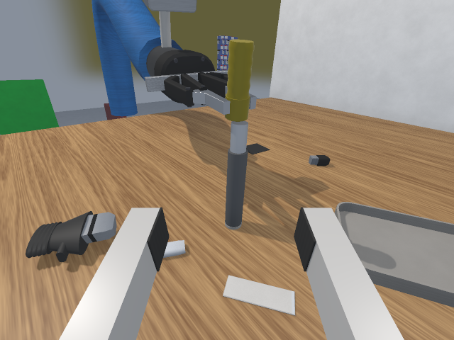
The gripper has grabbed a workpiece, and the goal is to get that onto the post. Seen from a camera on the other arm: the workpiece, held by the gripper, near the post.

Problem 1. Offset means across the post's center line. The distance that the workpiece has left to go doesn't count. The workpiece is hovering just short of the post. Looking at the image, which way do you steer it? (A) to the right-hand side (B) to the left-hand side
A
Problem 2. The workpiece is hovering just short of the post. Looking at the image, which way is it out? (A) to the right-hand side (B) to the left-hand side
B
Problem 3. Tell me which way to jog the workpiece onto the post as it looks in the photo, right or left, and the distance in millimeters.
Right, 3 millimeters
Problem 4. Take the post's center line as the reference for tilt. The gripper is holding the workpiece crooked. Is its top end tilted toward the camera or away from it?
toward
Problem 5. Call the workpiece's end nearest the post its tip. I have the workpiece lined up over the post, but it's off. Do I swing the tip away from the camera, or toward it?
Toward the camera.
